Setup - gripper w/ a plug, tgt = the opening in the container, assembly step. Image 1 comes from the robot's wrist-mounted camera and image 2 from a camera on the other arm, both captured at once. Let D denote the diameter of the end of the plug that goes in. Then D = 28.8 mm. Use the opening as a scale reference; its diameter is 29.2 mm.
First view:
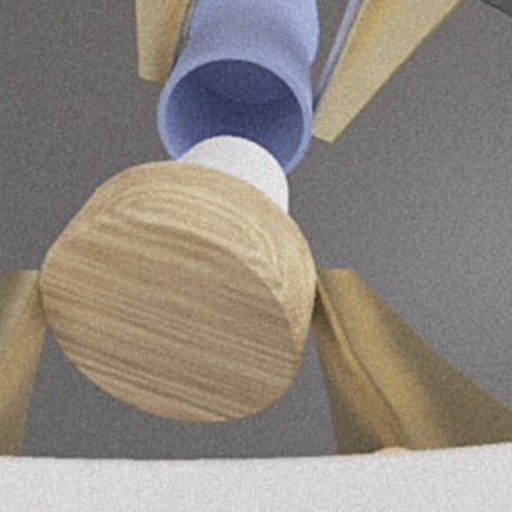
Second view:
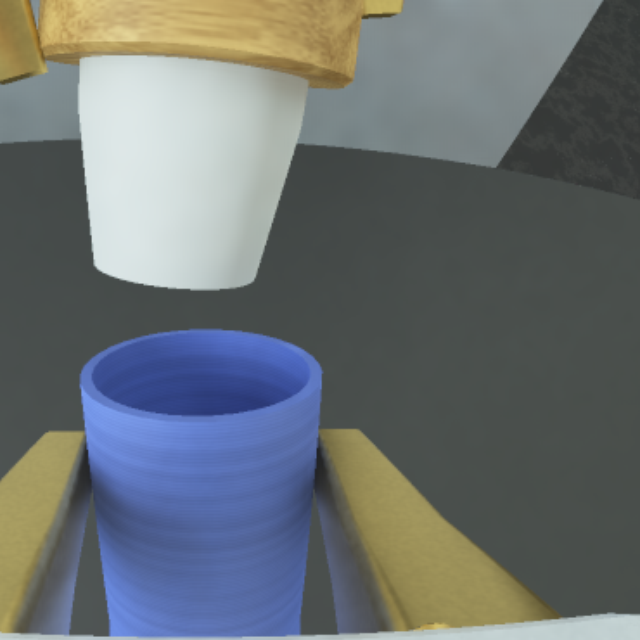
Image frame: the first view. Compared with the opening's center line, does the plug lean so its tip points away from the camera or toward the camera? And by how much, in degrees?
Away, 1 deg
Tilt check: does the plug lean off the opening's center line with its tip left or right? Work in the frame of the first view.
Right
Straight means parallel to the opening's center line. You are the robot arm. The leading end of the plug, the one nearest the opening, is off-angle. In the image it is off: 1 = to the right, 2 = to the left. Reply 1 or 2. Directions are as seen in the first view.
1
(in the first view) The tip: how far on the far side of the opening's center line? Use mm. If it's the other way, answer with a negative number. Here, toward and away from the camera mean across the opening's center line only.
8
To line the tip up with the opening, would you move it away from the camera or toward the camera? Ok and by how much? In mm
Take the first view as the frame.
Toward, 8 mm
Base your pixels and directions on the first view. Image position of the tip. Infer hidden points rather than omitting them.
[231, 187]
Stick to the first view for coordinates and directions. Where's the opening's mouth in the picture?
[233, 124]
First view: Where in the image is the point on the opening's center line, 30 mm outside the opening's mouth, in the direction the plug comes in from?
[215, 203]
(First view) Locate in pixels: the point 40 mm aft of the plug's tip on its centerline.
[169, 319]
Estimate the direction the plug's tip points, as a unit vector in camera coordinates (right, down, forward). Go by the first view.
[0.32, -0.63, 0.70]
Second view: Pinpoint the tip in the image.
[174, 267]
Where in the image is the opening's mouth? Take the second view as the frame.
[201, 367]
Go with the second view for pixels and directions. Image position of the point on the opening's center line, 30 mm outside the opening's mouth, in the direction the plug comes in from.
[194, 139]
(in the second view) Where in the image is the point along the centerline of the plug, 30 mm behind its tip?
[196, 49]
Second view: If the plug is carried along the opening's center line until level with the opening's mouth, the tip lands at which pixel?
[178, 349]
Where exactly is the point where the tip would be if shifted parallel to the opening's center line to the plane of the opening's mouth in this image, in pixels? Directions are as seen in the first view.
[237, 157]
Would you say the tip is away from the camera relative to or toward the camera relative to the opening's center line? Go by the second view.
Away
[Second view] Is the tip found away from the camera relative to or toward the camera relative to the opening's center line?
Away
